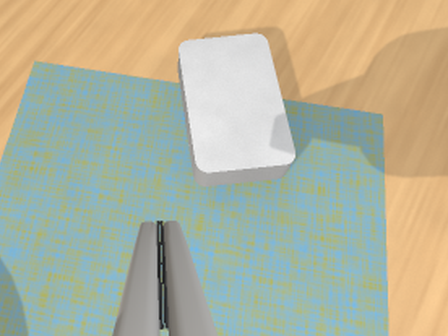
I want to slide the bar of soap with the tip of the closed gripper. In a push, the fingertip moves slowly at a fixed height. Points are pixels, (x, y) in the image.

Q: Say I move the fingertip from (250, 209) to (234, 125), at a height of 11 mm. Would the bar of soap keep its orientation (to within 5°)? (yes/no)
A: yes
